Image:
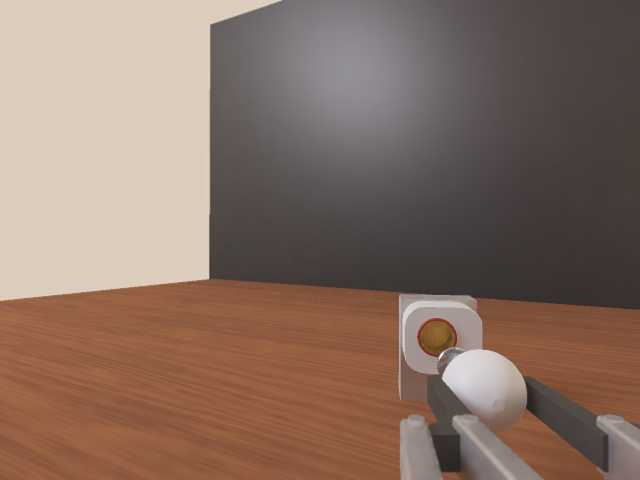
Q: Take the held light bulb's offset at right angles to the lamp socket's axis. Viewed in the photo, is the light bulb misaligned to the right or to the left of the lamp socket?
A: Right
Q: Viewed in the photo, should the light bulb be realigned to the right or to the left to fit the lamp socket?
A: Left
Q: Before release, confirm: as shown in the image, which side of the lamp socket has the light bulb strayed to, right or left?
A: Right
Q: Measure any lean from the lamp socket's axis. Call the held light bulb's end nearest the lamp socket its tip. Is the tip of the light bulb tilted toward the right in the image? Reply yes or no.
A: no
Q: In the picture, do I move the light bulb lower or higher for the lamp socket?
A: Move it higher in the picture.
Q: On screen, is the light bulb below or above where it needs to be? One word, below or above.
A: below
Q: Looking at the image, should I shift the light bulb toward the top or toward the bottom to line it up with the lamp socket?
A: Shift it toward the top of the image.
